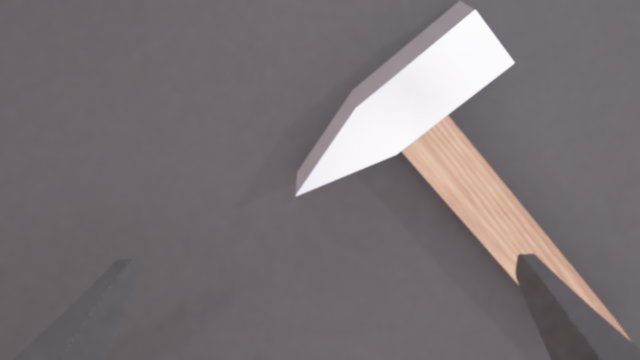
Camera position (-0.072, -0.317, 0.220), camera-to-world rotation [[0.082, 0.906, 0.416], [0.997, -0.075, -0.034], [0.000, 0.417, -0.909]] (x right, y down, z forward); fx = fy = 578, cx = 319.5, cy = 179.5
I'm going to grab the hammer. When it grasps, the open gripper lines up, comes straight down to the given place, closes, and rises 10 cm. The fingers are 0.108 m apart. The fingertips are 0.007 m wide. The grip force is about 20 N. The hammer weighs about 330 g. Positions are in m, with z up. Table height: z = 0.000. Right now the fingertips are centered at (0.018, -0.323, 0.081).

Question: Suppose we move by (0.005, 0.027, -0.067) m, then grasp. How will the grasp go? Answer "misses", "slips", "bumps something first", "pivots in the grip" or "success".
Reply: slips

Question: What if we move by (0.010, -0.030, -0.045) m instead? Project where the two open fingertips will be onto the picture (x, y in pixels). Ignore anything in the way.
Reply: (96, 229) and (394, 225)

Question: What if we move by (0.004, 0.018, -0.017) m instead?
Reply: (211, 244) and (558, 239)

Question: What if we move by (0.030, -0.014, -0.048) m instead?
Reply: (152, 267) and (435, 263)
